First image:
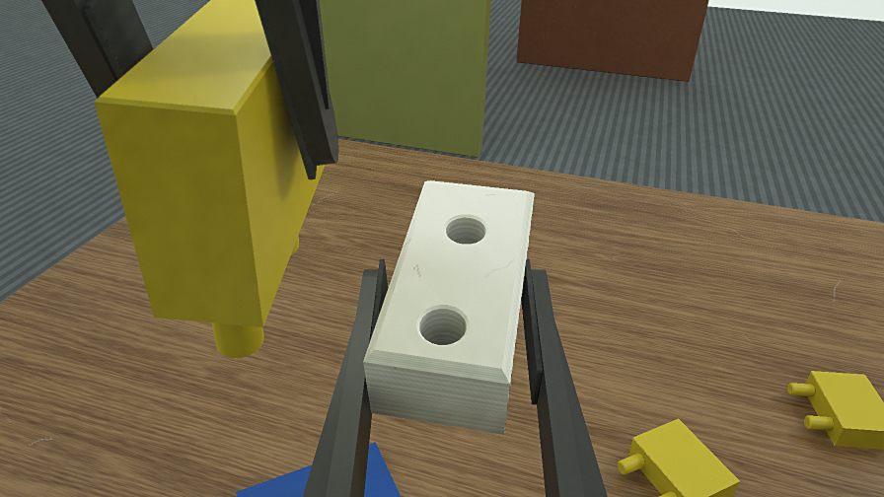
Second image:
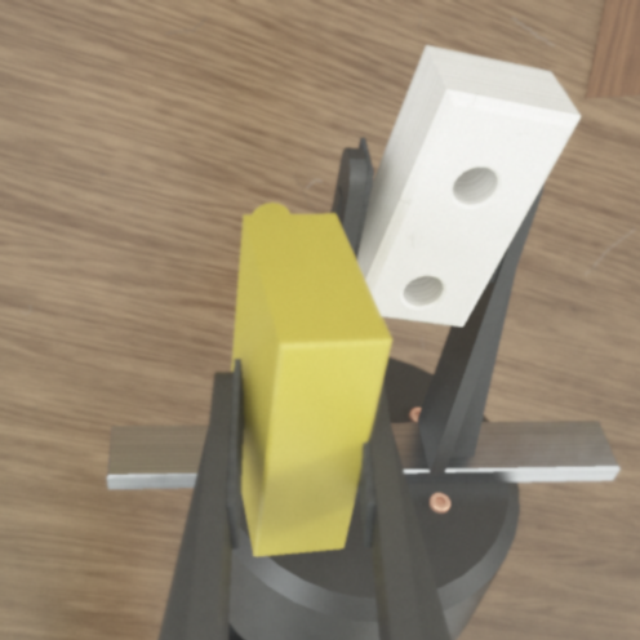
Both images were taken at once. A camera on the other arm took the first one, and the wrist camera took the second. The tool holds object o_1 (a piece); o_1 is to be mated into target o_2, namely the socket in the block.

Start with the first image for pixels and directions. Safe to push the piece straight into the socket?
No. Swing the piece's rear end 6° to the left and 4° toward the viewer, pivoting on its leading end. Turn it 8° clockwise, as seen from its rear end. Move the piece 32.3 mm to the right. Then guide it straight in.
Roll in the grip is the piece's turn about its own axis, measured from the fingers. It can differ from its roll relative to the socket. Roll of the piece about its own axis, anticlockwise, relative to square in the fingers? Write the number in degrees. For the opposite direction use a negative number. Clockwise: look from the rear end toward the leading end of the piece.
-7
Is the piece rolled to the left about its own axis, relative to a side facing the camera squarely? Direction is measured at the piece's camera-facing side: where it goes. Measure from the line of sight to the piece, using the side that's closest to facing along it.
Yes
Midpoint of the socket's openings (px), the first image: [455, 273]
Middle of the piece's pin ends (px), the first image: [262, 291]
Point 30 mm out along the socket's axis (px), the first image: [456, 122]
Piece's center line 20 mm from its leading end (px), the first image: [249, 188]
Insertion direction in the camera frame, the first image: [0.01, 0.73, 0.69]
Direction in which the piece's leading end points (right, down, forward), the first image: [-0.08, 0.79, 0.61]
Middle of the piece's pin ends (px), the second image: [264, 277]
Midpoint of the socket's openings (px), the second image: [448, 243]
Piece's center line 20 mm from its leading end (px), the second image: [285, 352]
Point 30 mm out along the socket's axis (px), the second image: [495, 371]
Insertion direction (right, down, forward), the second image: [-0.08, -0.70, 0.71]
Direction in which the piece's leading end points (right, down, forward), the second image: [-0.17, -0.62, 0.76]
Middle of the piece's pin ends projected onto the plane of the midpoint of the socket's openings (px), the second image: [263, 270]
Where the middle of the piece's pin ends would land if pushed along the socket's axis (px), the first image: [264, 299]
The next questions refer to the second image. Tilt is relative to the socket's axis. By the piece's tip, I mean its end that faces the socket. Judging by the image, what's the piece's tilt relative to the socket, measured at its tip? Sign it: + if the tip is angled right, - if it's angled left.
-7°
